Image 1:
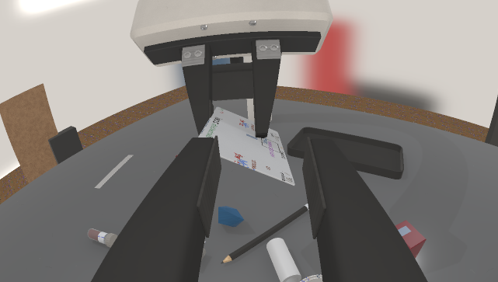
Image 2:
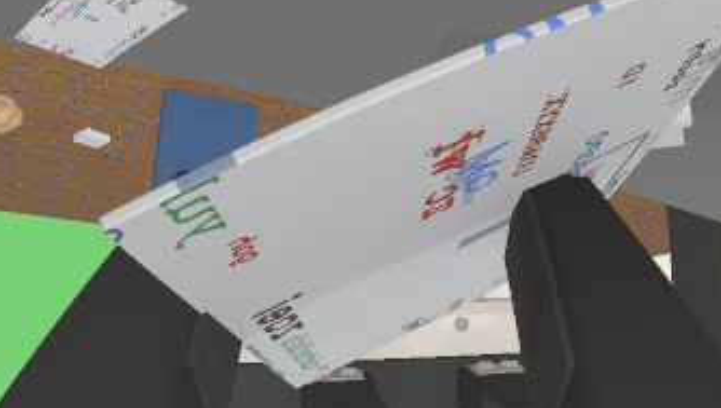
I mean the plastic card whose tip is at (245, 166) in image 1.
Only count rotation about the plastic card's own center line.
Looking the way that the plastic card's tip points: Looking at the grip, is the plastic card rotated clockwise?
No

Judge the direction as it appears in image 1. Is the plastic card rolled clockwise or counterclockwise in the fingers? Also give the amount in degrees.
Clockwise, 28°

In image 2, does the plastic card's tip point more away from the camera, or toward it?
Away

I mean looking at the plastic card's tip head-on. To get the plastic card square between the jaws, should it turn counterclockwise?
Yes

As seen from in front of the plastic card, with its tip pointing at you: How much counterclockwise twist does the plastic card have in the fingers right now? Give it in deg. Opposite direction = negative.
-28
